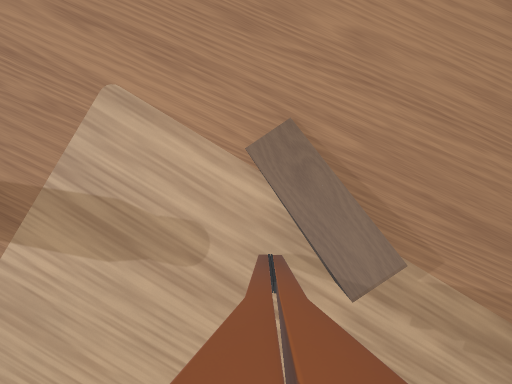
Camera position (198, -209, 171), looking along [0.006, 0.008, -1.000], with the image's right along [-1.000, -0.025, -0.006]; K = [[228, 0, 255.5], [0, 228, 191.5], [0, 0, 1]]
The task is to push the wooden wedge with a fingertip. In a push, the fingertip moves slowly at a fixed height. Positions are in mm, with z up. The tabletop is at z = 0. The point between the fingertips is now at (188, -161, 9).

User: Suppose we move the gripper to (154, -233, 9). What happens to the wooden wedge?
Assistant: It slides, and turns clockwise by about 40° (seen from above).

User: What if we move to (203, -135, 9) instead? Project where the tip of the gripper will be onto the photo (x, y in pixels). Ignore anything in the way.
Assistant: (247, 293)

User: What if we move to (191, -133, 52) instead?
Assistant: (267, 336)
